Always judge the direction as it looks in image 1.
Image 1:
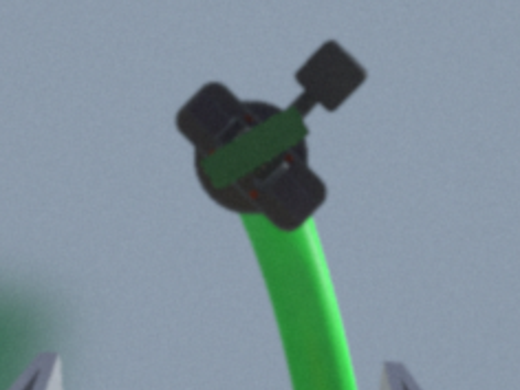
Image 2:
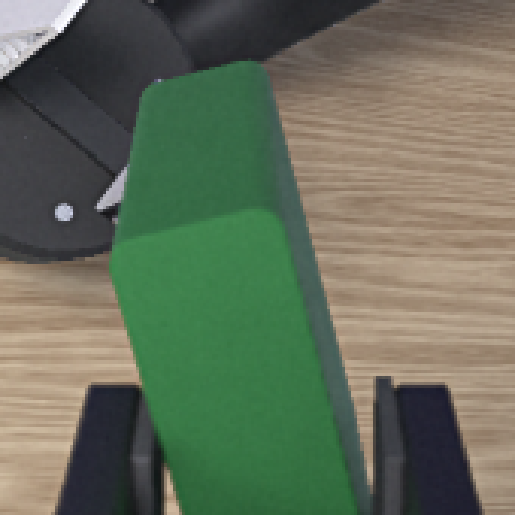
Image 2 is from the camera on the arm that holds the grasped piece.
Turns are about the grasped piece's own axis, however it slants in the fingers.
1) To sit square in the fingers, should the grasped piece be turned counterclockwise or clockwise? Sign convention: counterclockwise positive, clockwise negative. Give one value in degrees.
14.3
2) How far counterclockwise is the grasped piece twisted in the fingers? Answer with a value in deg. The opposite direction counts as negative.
-14.3
